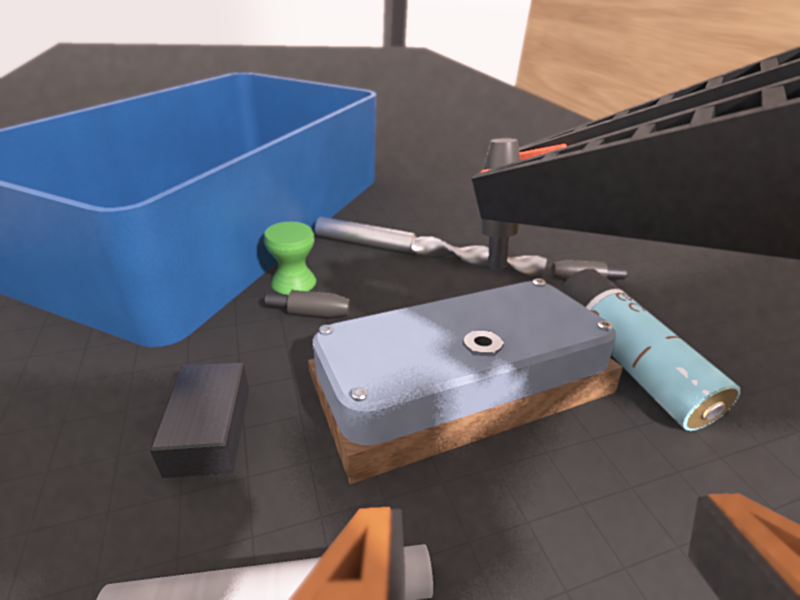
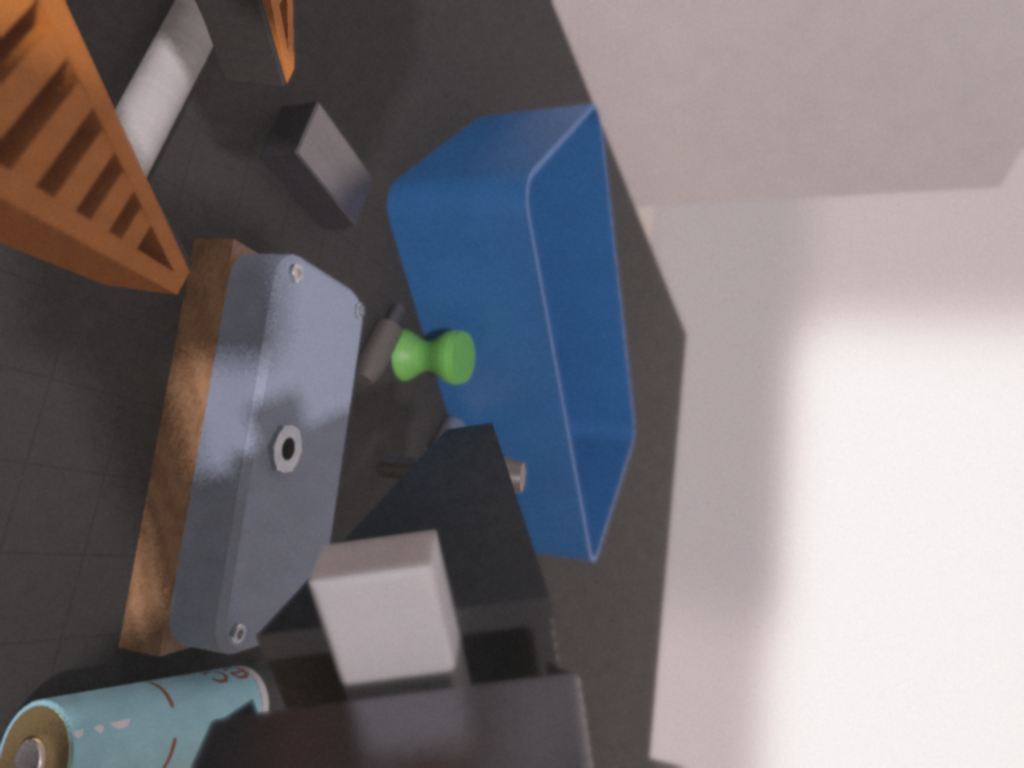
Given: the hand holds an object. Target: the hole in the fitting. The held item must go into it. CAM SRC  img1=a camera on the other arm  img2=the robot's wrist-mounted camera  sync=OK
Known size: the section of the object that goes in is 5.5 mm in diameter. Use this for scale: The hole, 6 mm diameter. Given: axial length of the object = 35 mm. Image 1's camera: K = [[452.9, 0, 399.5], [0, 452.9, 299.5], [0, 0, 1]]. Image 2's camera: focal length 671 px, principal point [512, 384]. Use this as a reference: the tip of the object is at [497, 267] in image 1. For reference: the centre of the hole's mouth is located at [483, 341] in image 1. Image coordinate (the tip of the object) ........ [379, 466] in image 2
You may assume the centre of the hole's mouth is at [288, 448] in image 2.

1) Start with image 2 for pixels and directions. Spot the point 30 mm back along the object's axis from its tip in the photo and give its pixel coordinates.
[500, 475]

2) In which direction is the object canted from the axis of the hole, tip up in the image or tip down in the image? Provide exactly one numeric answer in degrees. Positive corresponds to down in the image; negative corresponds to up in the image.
2

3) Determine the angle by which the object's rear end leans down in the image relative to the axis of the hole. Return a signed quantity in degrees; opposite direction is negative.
-2

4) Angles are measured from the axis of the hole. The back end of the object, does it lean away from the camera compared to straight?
Yes

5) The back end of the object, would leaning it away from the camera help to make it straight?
No

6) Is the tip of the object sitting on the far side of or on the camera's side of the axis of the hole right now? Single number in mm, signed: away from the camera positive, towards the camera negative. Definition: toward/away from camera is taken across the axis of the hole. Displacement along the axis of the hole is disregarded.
-0.6

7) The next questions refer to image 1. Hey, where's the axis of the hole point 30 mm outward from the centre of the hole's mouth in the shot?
[492, 254]

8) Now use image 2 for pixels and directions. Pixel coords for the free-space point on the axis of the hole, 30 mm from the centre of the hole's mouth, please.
[397, 460]

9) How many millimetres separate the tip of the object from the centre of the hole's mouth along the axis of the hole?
25.7 mm

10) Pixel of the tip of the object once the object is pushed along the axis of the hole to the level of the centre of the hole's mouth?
[285, 455]

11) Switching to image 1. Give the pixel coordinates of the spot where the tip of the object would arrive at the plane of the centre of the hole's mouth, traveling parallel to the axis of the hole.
[489, 341]

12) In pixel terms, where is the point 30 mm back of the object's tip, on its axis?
[502, 161]

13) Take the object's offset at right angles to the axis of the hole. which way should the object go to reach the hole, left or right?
left

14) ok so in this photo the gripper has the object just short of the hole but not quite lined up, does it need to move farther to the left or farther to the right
farther to the left
